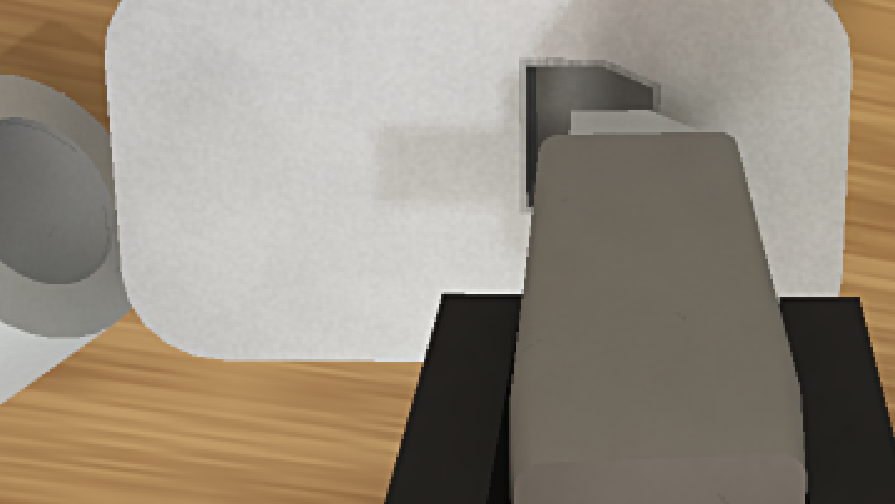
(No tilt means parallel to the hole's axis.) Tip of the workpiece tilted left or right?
Left
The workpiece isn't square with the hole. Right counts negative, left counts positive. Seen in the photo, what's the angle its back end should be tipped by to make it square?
3°
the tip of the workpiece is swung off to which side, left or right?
left
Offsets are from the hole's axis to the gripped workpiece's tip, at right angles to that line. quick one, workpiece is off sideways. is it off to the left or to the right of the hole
to the right
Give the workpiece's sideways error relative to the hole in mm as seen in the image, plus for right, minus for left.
+5.5 mm
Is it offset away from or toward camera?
Away
